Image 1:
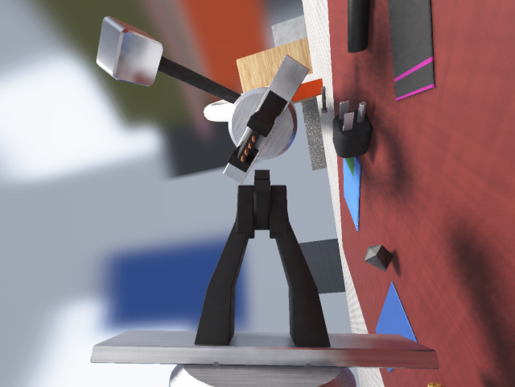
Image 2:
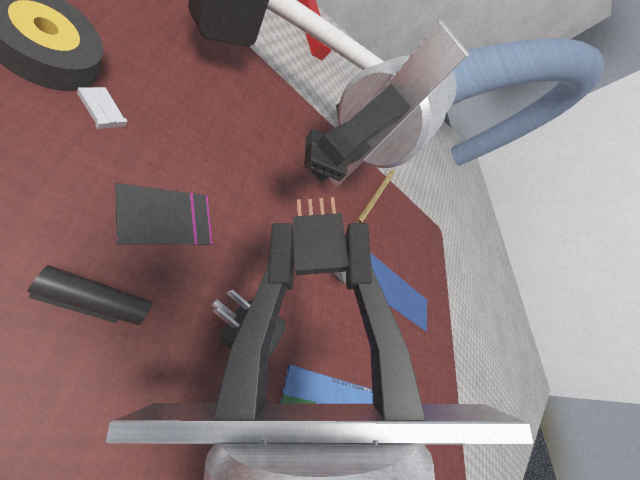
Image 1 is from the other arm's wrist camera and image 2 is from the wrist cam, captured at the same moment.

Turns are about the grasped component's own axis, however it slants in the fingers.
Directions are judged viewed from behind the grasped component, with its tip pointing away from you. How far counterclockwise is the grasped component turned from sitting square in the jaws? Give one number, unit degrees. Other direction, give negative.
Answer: 0
